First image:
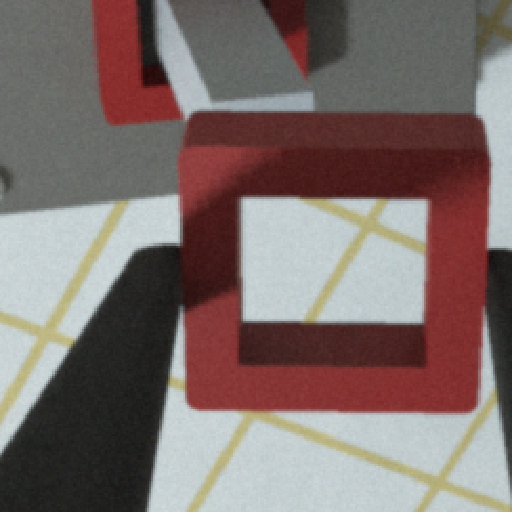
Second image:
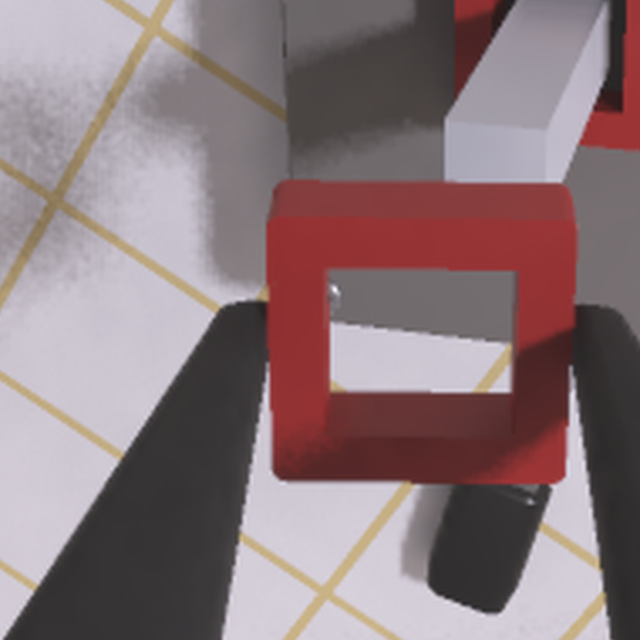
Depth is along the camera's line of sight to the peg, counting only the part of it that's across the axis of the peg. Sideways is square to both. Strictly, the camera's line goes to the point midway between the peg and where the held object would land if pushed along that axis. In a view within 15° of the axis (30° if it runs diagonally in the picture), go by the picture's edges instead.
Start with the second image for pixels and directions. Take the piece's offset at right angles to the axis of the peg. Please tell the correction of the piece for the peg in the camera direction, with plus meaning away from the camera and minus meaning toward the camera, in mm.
-2.5 mm

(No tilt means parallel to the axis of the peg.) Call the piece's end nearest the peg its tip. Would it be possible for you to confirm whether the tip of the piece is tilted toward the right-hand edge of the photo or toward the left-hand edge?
It is tilted toward the left-hand edge.

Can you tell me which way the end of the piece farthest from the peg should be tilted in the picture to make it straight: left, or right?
Left

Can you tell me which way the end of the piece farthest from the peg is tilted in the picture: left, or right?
Right

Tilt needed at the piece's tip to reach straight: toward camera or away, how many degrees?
Toward, 6°

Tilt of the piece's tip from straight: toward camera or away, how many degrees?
Away, 6°

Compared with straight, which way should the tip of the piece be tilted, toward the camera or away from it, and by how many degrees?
Toward the camera, 6°
